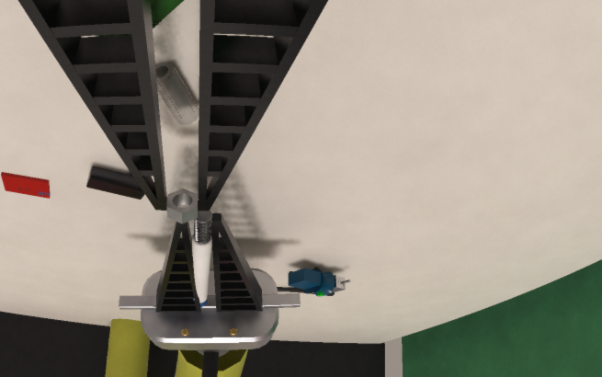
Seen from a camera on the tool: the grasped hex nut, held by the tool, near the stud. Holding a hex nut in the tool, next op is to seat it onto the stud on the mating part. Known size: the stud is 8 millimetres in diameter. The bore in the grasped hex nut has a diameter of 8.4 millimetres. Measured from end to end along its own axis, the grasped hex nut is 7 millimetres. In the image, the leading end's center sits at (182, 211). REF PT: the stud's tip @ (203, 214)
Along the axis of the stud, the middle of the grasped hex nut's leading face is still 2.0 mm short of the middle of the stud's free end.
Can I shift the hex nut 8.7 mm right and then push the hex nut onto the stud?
Not yet. Tilt the hex nut's rear end 14.9° toward the camera, pivoting on its leading end. Then make that move, and guide it straight on.
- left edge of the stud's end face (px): (194, 214)
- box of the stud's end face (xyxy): [194, 207, 211, 222]
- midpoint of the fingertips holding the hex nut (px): (182, 206)
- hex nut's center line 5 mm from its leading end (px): (182, 203)
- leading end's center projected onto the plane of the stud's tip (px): (183, 213)
